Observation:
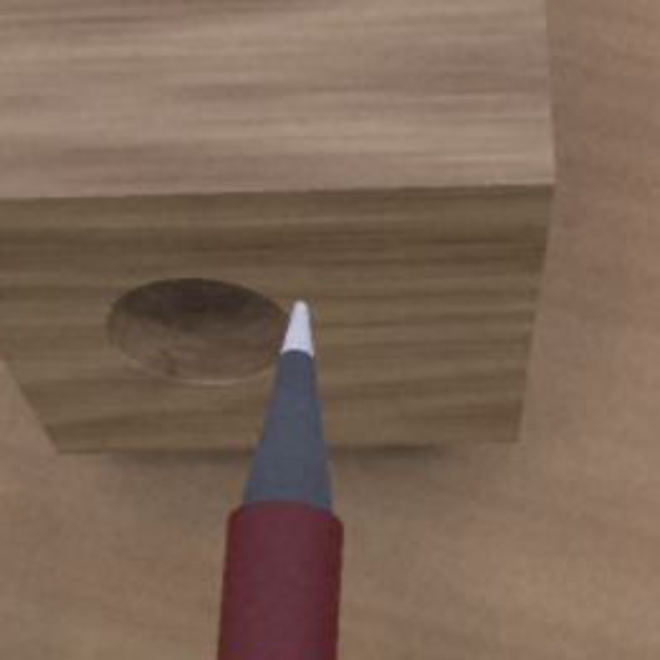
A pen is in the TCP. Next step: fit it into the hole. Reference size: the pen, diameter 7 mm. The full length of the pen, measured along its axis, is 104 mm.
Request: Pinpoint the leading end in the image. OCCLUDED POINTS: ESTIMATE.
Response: (300, 305)
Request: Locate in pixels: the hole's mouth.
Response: (201, 335)
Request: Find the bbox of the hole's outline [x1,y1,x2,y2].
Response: [107, 280, 293, 383]
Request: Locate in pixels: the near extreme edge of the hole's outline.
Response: (198, 280)
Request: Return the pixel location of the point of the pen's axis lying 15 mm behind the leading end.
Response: (286, 522)
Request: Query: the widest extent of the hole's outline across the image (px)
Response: 187
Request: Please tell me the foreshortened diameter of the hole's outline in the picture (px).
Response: 101
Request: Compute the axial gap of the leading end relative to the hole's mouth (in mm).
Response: 4
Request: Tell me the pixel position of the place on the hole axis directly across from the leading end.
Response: (200, 386)
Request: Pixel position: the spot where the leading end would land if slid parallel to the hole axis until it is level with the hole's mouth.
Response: (300, 249)
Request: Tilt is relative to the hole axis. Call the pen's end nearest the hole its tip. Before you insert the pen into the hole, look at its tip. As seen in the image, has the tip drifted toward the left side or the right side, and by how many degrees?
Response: The right side, 3 degrees
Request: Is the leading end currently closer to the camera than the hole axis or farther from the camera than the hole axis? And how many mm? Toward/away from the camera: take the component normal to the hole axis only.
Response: 11 mm closer
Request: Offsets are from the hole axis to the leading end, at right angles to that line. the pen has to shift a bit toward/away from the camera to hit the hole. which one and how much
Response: away, 11 mm
